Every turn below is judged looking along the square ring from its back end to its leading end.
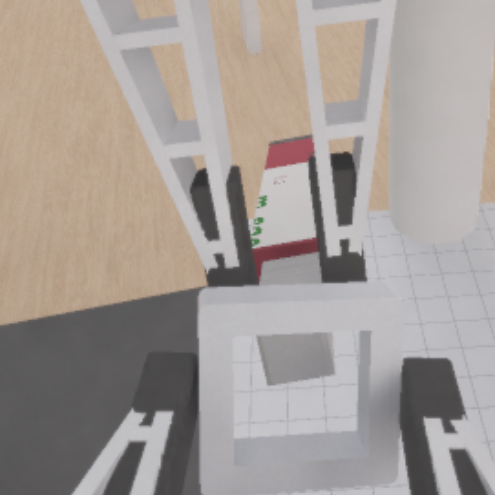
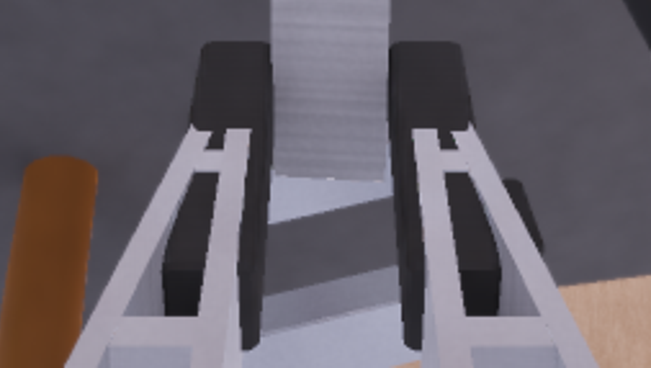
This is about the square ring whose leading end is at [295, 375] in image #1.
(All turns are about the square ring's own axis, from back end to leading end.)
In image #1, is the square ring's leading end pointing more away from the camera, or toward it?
Away
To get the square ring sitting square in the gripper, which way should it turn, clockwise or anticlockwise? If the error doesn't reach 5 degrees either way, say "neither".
neither
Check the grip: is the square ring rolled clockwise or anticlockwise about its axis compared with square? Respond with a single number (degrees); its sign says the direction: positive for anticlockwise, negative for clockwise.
0.5
